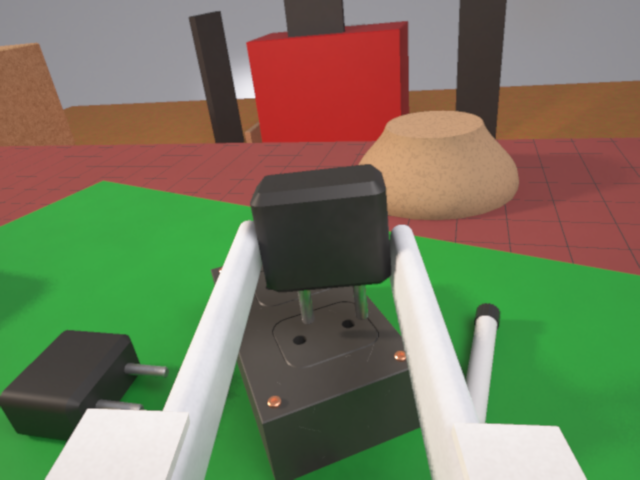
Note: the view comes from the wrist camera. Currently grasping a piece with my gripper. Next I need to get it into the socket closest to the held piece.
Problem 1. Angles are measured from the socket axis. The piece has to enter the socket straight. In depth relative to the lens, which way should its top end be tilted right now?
Toward the lens
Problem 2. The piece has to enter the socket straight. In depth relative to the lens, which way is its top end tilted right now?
Away from the lens
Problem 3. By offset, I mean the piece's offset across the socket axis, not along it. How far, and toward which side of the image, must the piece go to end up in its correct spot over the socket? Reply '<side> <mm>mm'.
left 4.4mm
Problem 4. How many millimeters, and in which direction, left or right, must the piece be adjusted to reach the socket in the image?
4.4 mm, left
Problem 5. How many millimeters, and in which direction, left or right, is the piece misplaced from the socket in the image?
4.4 mm, right
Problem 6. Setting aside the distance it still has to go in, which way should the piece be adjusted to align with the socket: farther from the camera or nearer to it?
Farther
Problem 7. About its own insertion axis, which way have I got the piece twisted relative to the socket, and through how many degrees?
Clockwise, through 22 degrees.
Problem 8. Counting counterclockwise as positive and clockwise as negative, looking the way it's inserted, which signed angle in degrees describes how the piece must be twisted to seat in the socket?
22°
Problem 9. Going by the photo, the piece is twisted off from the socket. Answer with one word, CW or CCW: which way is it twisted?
CW
